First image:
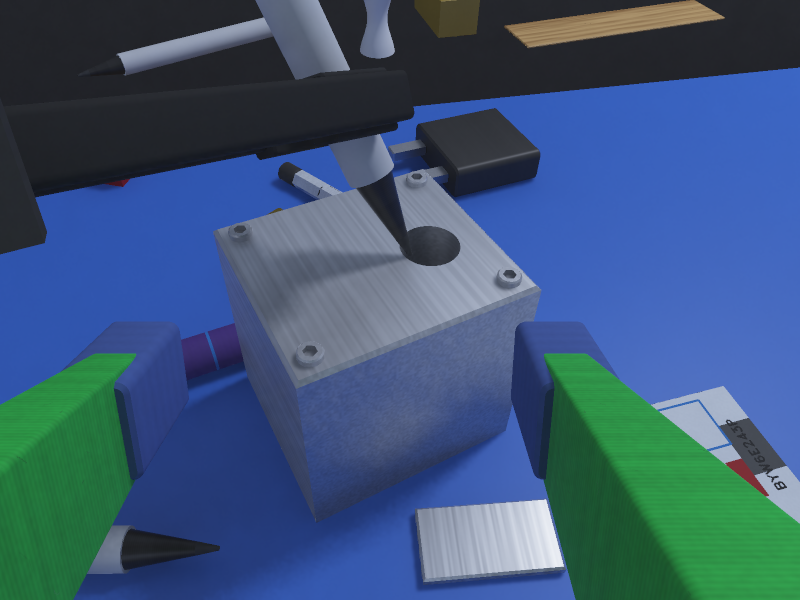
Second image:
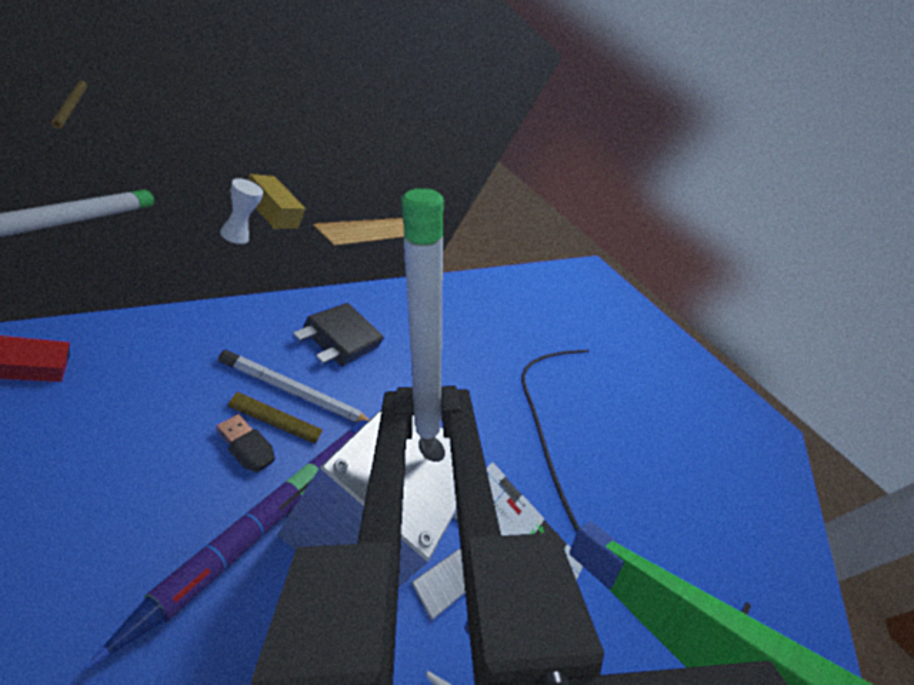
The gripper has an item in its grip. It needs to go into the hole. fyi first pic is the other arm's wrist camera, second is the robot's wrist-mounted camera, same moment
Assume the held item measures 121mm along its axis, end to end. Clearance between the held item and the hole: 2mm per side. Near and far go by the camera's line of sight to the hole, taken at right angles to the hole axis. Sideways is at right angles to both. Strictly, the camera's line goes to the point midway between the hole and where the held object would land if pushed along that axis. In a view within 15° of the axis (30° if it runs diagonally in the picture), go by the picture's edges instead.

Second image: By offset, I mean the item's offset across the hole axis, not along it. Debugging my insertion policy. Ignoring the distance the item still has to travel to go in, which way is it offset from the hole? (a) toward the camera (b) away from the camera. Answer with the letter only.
a

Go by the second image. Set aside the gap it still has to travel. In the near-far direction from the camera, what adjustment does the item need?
Move it farther from the camera.

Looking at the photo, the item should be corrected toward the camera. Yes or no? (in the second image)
No

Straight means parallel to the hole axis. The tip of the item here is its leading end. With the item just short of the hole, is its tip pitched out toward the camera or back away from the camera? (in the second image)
Back away from the camera

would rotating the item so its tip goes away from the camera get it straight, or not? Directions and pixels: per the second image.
no

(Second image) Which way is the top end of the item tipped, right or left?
It's tipped left.

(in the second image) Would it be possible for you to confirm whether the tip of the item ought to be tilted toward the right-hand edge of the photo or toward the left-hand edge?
It ought to be tilted toward the left-hand edge.
